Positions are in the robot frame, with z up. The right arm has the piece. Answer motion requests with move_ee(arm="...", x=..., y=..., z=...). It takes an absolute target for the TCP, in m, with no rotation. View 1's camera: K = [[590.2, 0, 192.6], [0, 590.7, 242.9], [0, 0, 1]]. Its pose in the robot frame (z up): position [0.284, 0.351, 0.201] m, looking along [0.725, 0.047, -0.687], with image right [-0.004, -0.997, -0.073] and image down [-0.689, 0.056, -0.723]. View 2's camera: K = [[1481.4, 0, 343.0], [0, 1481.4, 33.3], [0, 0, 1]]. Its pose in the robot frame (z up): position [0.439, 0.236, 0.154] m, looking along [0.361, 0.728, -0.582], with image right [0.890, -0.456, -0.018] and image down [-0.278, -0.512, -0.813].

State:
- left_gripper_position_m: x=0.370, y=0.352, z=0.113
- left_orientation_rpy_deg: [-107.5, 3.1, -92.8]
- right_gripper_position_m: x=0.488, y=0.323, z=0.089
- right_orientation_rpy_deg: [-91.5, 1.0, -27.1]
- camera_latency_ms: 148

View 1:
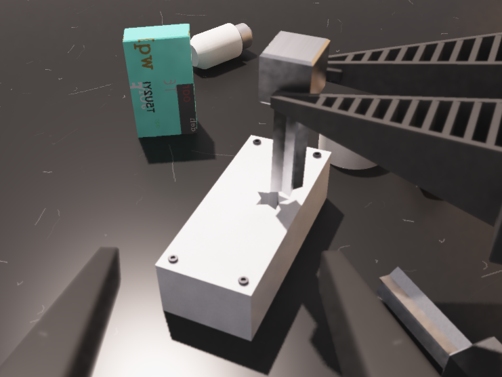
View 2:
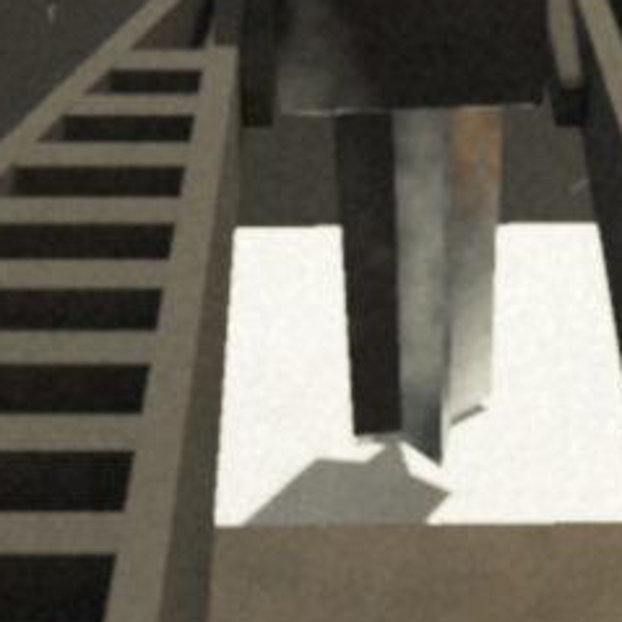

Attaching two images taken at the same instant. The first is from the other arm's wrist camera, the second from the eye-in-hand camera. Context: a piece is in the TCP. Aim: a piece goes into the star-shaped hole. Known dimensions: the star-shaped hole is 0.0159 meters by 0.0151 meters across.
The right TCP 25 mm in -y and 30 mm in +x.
move_ee(arm="right", x=0.518, y=0.298, z=0.089)
